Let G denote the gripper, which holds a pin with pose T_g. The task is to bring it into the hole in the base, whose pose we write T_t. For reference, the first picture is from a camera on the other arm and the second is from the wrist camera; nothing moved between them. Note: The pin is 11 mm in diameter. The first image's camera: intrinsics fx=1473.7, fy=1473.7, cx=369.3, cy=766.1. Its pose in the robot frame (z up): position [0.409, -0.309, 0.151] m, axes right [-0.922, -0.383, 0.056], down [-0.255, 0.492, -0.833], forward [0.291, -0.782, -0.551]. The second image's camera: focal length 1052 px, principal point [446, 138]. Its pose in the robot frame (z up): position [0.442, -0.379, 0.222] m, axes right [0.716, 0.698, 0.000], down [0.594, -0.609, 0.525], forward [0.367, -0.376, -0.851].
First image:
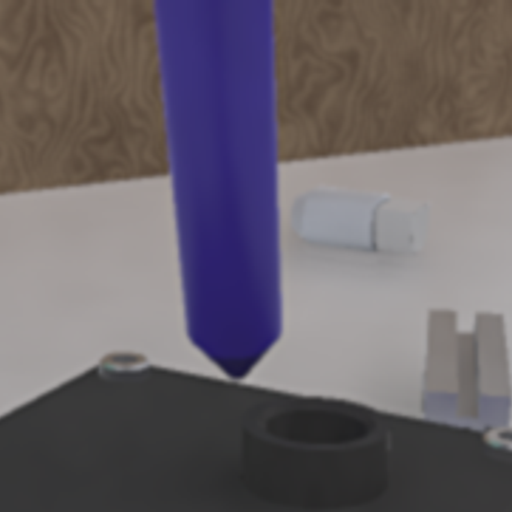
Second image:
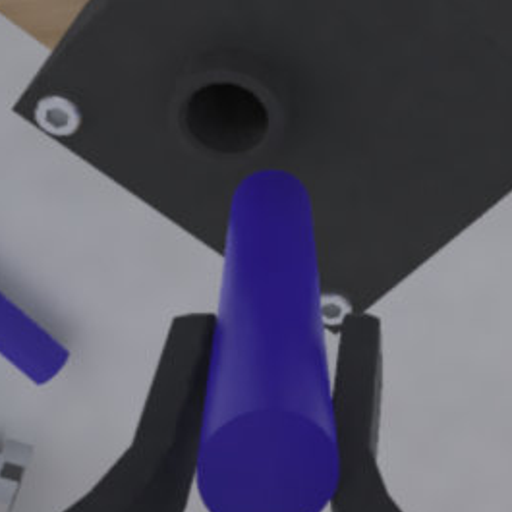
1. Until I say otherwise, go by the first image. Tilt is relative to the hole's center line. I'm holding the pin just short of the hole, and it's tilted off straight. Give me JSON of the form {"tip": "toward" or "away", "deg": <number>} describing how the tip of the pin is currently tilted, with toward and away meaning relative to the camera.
{"tip": "away", "deg": 20}
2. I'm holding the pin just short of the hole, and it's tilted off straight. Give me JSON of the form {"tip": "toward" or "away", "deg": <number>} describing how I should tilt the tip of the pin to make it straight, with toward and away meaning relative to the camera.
{"tip": "toward", "deg": 20}
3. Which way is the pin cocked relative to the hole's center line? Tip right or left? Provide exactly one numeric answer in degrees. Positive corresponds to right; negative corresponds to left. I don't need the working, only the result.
3
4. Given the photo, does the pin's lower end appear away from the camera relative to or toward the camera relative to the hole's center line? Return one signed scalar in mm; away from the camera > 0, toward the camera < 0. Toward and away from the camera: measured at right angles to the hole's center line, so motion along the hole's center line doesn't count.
9
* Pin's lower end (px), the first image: [237, 374]
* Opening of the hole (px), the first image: [316, 422]
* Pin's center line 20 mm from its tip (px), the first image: [227, 221]
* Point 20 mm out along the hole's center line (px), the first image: [323, 239]
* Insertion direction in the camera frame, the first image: [-0.06, 0.83, 0.55]
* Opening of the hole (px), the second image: [226, 121]
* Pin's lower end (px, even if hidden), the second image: [271, 193]
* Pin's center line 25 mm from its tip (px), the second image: [270, 250]
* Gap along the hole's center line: 2 mm
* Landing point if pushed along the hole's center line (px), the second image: [273, 185]
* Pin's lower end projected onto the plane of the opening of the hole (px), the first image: [237, 392]
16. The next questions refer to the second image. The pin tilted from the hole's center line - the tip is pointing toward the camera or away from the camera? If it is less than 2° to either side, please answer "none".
Away
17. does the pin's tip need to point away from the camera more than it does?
no
